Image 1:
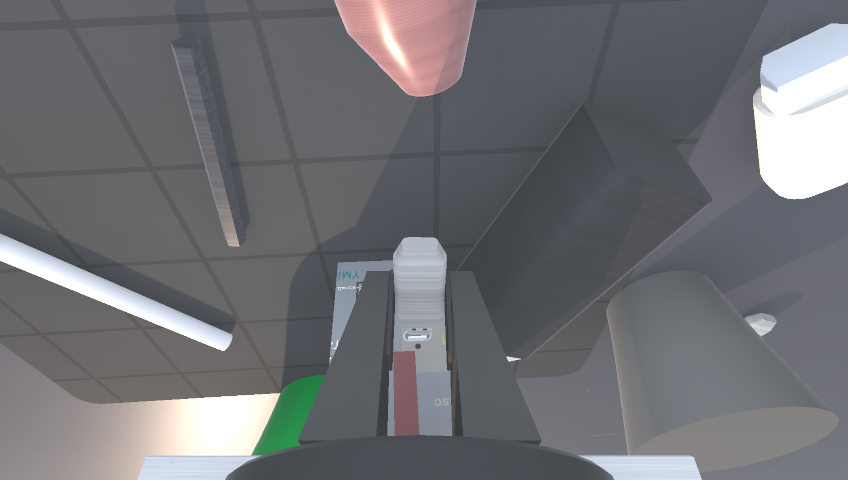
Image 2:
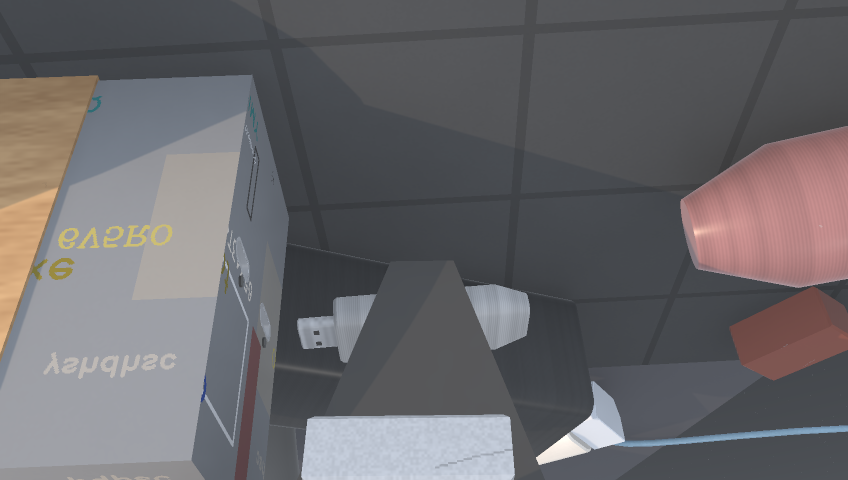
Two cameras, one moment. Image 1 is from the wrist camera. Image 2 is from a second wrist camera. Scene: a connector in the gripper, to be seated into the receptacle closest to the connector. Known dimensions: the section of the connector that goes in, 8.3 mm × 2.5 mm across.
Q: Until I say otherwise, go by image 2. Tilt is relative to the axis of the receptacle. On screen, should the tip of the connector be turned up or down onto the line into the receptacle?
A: up
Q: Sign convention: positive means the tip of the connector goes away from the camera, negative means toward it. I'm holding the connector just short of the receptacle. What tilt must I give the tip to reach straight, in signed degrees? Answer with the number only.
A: 1.9
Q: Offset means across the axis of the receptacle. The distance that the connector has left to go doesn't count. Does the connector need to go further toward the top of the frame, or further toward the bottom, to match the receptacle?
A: Further toward the top
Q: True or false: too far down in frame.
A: True
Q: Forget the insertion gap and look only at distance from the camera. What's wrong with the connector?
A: Too close to the camera.
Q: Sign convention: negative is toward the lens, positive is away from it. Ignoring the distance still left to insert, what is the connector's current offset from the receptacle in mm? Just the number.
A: -0.8
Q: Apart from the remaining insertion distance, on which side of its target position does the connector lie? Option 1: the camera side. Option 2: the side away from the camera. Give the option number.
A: 1
